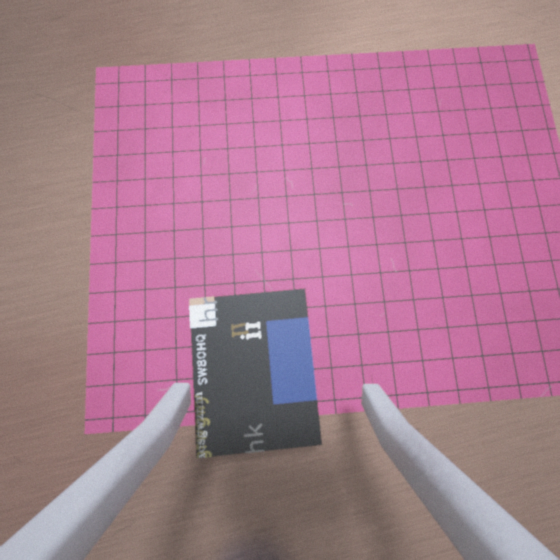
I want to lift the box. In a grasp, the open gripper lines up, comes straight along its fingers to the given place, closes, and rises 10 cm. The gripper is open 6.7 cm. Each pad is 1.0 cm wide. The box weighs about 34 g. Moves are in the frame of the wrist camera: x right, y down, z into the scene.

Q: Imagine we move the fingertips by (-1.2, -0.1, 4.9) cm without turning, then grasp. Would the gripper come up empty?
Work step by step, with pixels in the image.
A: Open fingertips: (196, 358) and (316, 359)
Their height above the table: 0.9 cm
Way in: clear.
The fingers overlap it by 2.8 cm from their tips.
Width at the pads: 5.8 cm
Once gripped, the pads press on it about 5° from head-on.
Weight: about 34 g
Center of mass: (255, 365)
The pads can hold that.
Answer: No.

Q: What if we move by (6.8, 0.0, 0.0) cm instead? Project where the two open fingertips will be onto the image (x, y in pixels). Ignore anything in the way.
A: (364, 394) and (534, 395)

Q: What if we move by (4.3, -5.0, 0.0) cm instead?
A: (301, 266) and (471, 267)
